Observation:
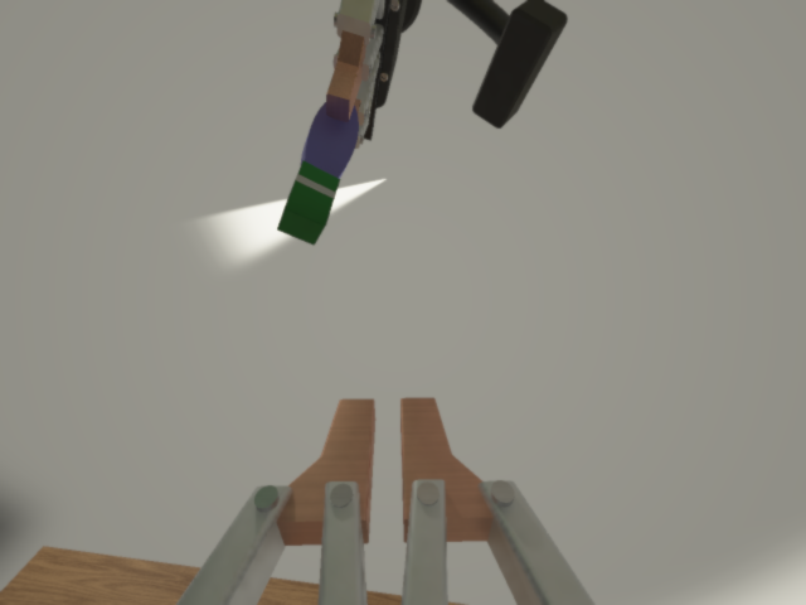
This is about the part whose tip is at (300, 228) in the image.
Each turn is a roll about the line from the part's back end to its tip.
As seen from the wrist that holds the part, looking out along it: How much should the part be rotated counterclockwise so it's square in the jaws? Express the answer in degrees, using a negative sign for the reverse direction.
-18
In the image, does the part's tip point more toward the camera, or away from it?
Toward
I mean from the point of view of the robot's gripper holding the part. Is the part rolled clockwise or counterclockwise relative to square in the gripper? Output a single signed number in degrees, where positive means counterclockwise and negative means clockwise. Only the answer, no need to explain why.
18
